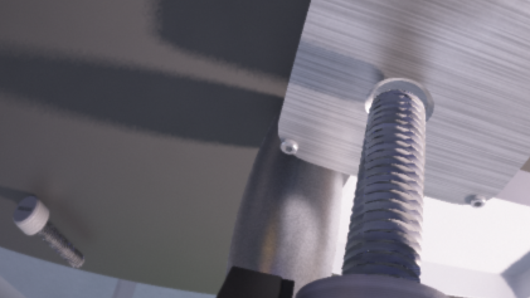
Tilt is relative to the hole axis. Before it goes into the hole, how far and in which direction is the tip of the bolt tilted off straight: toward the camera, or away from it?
3° away from the camera

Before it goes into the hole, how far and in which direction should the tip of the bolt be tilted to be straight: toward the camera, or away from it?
3° toward the camera

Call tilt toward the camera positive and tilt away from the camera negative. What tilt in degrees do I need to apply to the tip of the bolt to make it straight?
+3°

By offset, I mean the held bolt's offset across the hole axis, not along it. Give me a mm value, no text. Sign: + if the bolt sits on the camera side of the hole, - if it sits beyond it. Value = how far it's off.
4.1
